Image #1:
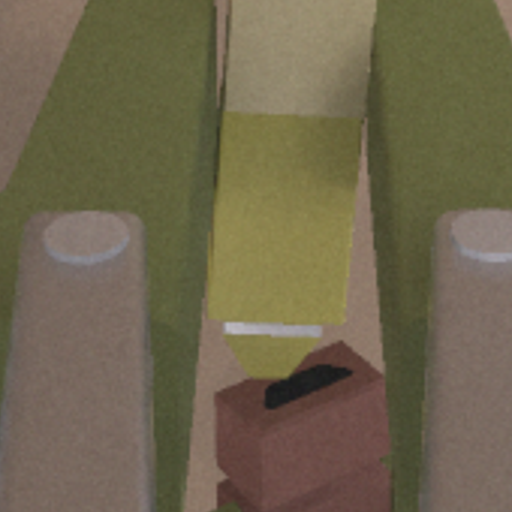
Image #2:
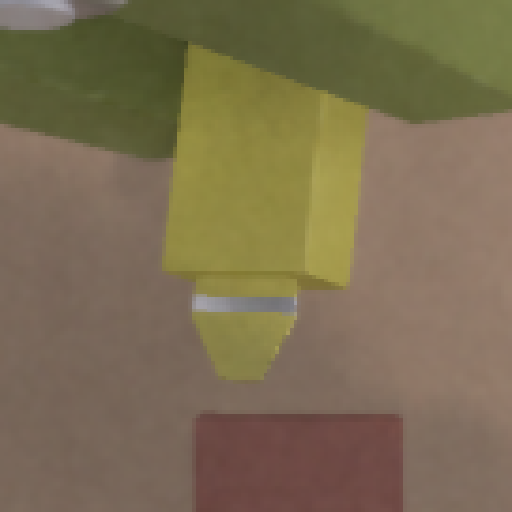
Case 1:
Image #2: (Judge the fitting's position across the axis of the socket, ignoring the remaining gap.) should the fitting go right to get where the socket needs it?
yes
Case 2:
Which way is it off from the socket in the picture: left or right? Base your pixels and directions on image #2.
Left
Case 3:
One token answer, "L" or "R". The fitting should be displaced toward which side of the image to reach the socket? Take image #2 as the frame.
R
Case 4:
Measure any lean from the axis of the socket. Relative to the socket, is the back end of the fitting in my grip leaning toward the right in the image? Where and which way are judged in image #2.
Yes
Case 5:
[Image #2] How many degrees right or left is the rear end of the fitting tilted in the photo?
6° right.
